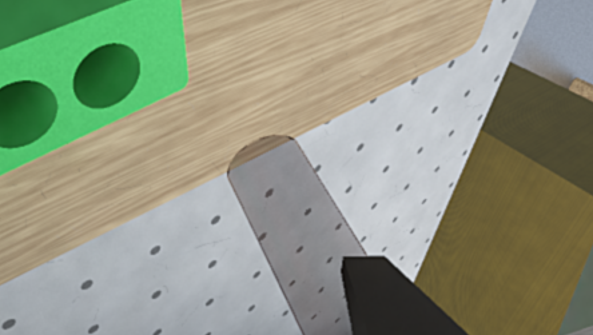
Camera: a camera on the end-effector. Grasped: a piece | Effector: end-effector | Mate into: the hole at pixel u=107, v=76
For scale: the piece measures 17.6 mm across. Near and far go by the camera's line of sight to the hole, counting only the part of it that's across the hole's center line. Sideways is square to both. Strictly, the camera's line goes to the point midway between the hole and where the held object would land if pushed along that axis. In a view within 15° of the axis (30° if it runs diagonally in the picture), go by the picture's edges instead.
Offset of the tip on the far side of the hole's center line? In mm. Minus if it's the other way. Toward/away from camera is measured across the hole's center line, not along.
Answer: 10
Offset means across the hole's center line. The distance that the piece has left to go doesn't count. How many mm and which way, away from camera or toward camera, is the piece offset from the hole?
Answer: 10 mm away from the camera.
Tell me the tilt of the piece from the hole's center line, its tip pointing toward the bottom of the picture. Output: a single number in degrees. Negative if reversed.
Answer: -17
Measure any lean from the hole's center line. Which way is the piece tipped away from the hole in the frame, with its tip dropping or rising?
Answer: rising
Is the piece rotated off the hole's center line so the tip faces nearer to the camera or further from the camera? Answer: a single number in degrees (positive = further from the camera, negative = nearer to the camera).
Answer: 0
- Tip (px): [261, 159]
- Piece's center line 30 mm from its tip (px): [327, 278]
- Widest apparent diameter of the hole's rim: 75 px
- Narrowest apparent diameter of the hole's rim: 57 px
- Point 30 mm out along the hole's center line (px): [166, 138]
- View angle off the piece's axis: 58°
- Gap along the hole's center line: 46 mm
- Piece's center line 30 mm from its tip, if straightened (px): [363, 250]
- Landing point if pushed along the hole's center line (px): [157, 65]
